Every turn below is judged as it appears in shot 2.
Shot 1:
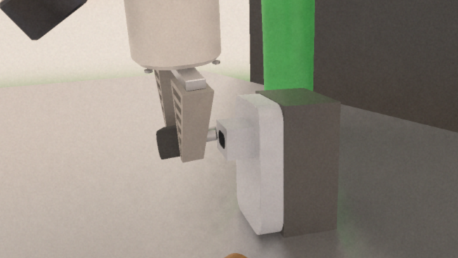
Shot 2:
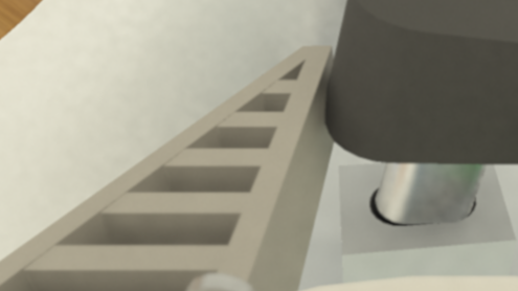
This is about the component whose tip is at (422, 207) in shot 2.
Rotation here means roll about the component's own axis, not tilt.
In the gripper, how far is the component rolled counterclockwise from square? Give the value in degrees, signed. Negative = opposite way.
23

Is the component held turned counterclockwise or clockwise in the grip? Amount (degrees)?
counterclockwise, 23 degrees
